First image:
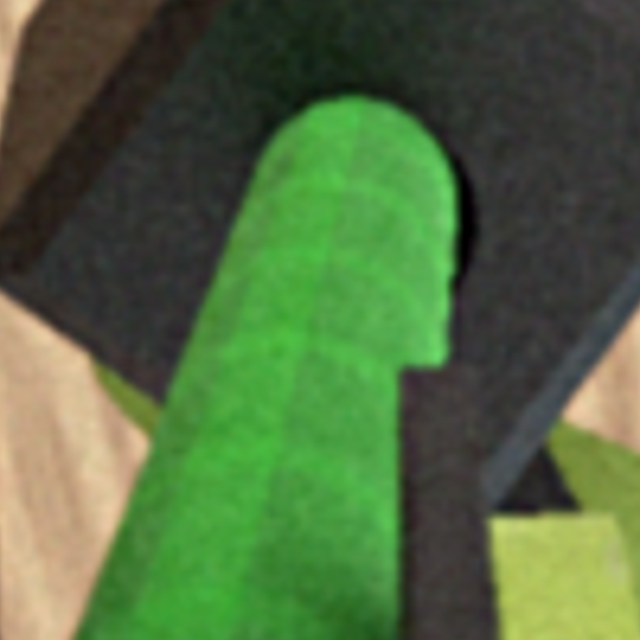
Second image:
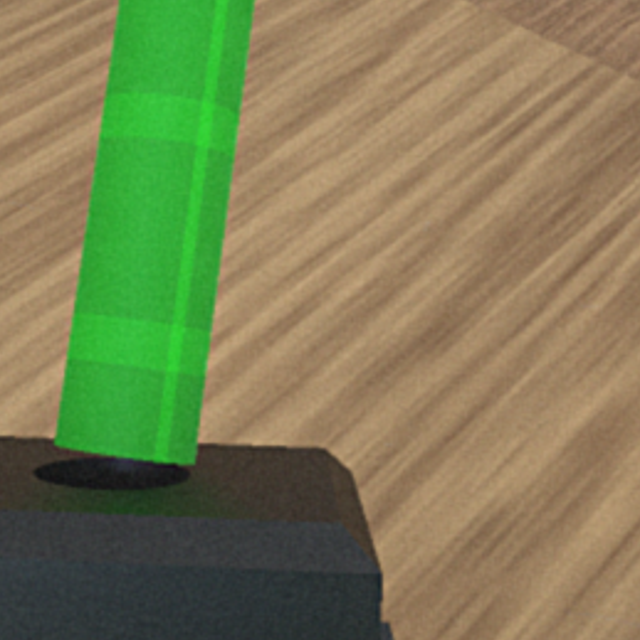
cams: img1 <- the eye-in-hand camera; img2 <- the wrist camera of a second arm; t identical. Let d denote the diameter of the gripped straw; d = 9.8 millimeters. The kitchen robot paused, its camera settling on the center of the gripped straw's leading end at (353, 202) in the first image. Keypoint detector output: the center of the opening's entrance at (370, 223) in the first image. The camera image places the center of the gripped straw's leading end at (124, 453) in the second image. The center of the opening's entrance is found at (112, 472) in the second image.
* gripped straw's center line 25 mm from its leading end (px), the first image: (328, 310)
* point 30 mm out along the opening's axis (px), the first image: (391, 491)
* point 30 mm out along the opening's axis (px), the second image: (121, 32)
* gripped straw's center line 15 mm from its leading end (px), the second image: (153, 239)
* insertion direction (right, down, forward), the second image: [-0.02, 1.00, -0.01]
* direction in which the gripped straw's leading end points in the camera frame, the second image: [-0.14, 0.98, -0.15]
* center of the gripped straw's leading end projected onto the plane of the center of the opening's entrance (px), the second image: (123, 468)
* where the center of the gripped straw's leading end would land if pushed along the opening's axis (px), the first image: (353, 195)
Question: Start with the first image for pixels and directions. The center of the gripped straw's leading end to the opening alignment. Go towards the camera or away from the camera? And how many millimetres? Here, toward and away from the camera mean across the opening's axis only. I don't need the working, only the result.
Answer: 1.5 mm away
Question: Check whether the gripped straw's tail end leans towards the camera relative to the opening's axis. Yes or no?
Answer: yes
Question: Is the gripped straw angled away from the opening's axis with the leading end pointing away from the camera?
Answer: yes
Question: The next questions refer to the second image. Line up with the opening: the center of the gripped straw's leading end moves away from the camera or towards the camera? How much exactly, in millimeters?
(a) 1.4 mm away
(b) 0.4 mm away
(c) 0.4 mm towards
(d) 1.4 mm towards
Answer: d
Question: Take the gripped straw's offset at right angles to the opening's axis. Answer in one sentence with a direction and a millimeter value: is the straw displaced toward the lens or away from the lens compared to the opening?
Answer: It is displaced 1.4 mm away from the lens.
